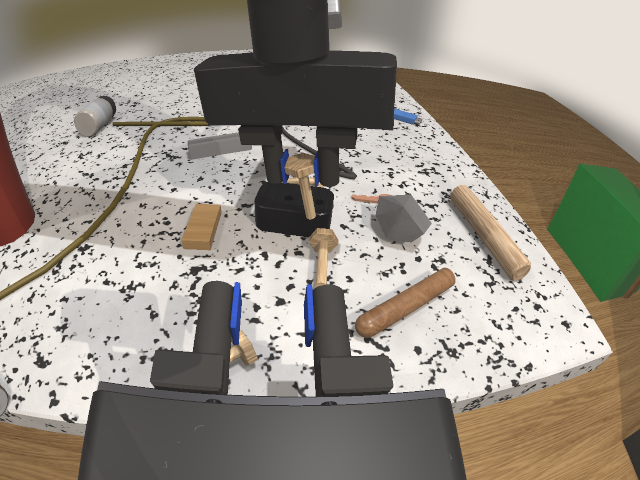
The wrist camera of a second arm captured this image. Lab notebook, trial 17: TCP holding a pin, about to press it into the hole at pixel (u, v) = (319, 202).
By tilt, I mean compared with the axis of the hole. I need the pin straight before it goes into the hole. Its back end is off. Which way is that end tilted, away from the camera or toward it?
Toward the camera.
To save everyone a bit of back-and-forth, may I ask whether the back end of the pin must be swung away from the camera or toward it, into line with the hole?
Away
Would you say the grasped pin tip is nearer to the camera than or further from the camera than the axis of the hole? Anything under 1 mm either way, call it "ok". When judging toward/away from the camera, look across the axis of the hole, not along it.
Nearer
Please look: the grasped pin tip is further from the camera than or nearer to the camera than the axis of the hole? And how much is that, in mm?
Nearer, 22.2 mm
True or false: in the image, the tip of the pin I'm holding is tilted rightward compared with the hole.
True
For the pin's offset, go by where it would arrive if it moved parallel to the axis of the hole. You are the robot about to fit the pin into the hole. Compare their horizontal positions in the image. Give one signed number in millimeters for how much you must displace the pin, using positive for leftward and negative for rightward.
-5.5 mm
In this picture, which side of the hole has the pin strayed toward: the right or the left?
It has strayed toward the left.
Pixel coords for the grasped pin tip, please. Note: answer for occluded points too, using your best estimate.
[311, 216]
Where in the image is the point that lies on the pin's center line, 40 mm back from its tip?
[302, 172]
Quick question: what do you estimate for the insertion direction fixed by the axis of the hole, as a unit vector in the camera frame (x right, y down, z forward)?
[-0.07, 0.75, 0.66]
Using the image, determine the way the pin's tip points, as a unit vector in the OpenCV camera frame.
[0.13, 0.69, 0.71]
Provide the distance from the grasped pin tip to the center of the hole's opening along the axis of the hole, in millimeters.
2.4 mm
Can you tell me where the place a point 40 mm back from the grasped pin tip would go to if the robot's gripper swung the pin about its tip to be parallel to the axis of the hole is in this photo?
[314, 169]
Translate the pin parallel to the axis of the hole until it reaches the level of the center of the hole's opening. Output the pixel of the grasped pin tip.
[310, 218]
